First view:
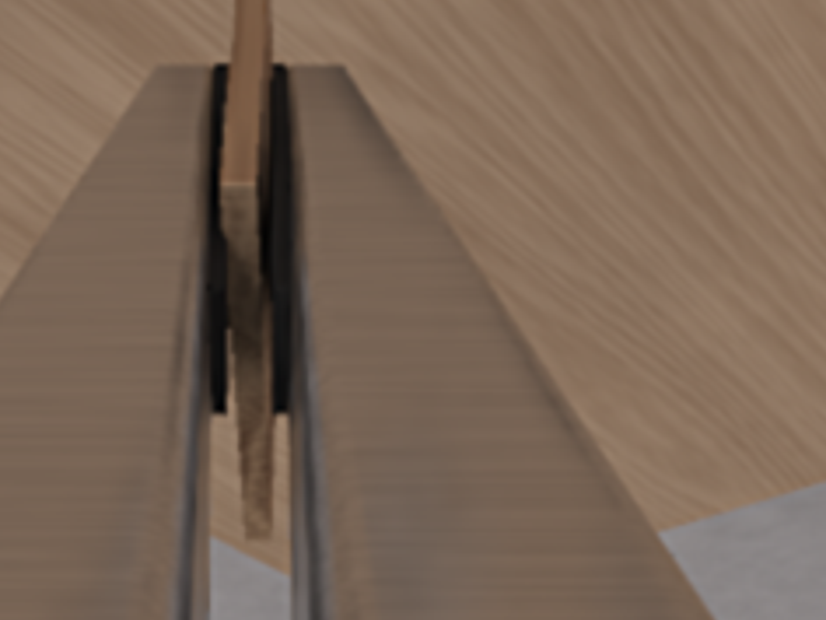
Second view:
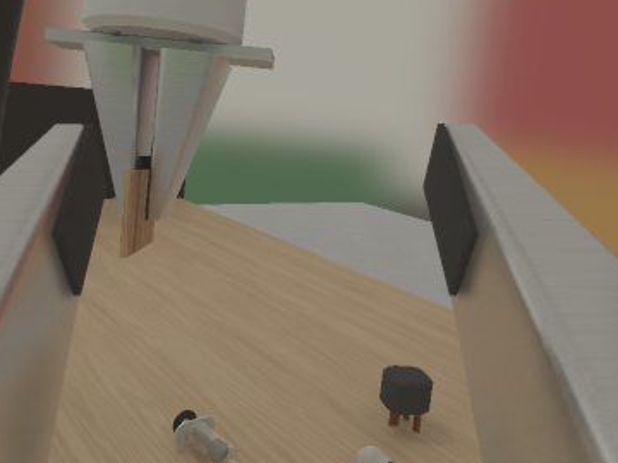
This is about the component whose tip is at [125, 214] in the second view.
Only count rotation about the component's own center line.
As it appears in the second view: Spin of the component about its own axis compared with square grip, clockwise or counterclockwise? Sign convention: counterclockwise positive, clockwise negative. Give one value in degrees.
2
